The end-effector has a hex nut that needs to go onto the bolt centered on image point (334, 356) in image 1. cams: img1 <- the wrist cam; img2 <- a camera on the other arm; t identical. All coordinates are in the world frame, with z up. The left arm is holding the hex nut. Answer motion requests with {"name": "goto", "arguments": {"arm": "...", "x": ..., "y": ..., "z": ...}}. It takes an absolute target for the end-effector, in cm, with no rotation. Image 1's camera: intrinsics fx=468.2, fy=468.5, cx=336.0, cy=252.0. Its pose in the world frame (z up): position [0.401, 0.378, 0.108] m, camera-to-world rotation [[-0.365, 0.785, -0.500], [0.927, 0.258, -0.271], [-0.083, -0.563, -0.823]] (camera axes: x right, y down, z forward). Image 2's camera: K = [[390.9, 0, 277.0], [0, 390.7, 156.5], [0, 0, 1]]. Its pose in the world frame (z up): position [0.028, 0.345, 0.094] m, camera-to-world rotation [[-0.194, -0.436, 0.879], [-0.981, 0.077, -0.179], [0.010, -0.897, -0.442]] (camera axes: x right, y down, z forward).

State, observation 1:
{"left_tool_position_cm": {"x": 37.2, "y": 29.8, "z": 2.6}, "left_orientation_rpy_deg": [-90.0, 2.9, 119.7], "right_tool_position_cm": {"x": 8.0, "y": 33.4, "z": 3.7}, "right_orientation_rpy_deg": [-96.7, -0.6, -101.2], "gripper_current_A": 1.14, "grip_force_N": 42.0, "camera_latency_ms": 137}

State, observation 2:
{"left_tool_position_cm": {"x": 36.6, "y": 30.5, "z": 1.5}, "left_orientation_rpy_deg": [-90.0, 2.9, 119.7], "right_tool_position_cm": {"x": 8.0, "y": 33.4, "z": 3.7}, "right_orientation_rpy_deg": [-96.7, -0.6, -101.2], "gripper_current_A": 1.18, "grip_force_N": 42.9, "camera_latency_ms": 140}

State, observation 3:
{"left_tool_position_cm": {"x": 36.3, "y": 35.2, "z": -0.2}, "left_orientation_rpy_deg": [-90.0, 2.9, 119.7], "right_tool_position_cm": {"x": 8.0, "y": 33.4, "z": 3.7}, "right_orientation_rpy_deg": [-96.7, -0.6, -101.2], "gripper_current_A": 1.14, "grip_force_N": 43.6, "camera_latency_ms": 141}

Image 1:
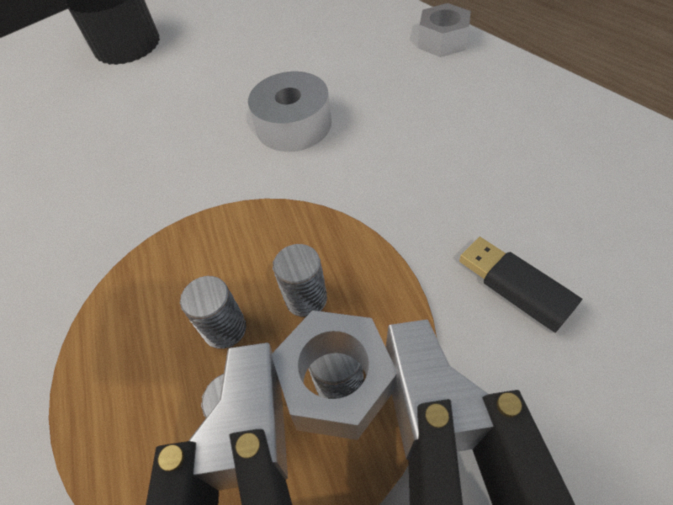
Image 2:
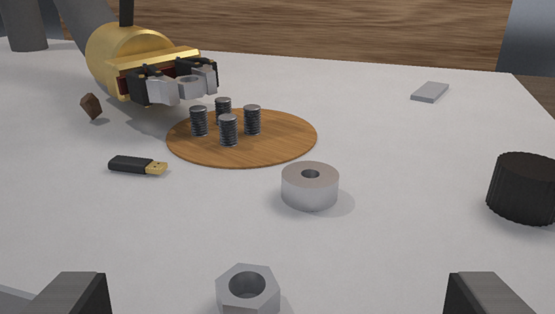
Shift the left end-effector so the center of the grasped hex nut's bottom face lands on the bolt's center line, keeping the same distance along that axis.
{"name": "goto", "arguments": {"arm": "left", "x": 35.3, "y": 34.7, "z": -0.2}}

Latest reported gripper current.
1.14 A

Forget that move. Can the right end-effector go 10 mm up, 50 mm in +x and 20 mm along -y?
{"name": "goto", "arguments": {"arm": "right", "x": 13.0, "y": 31.4, "z": 4.7}}
